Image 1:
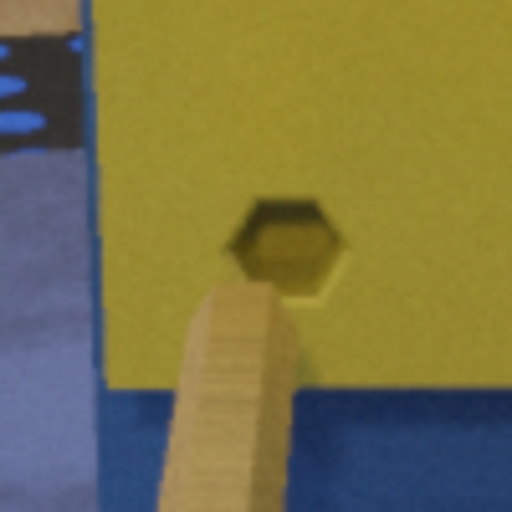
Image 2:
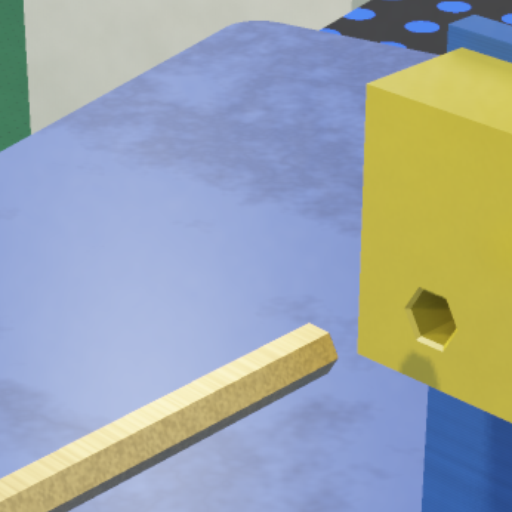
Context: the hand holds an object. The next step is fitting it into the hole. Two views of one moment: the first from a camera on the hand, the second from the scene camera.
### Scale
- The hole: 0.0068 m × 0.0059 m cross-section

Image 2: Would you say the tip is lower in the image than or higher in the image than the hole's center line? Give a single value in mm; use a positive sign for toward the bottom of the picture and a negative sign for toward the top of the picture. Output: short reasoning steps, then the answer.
Tip at (320, 347), hole at (430, 319)
Gap along the axis ≈ 16.3 mm
Pushed straight in, it lands at (418, 299)
Its miss has a component of 23.8 px toward the top of the picture
Scale that way ≈ 8.81 px/mm
Offset = 23.8 / 8.81 = 2.7 mm
Answer: -2.7
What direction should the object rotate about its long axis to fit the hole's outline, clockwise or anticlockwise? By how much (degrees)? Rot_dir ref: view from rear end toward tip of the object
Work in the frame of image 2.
Anticlockwise, 2°
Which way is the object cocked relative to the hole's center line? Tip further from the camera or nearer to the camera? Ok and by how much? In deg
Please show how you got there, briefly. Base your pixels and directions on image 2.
Tip at (320, 347)
30 mm back along its center line: (112, 455)
If it were straight, that would be at (115, 448)
The difference has a component of 6.4 px further from the camera
At about 5.69 px/mm, that's 6.4 / 5.69 = 1.1 mm
Its rear end leans asin(1.1 / 30) = 2° that way, so its tip points nearer to the camera
Answer: Nearer, 2°
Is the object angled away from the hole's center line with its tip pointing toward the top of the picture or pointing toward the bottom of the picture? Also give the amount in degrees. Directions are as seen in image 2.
Up, 1°
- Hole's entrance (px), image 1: (287, 252)
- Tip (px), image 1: (243, 323)
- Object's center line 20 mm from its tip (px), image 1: (223, 487)
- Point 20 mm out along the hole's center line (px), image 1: (280, 381)
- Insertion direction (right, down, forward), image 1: [0.02, -0.32, 0.95]
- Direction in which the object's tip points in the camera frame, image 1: [0.04, -0.36, 0.93]
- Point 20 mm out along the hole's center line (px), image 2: (310, 380)
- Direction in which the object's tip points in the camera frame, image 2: [0.70, -0.39, 0.60]
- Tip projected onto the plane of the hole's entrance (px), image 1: (252, 223)
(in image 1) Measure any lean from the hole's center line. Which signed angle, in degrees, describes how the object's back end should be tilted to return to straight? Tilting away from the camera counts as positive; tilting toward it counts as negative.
-2°
